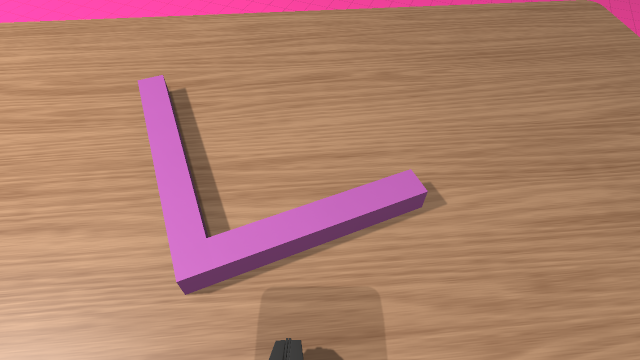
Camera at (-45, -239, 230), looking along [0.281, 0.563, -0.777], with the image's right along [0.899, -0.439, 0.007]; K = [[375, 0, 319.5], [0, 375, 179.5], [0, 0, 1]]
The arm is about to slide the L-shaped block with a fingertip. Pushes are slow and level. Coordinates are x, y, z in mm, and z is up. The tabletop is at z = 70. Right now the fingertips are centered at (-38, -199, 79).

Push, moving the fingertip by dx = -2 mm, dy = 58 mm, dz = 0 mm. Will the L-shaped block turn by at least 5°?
No

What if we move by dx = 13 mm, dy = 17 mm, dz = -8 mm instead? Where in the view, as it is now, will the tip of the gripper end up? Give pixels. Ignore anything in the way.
(303, 304)
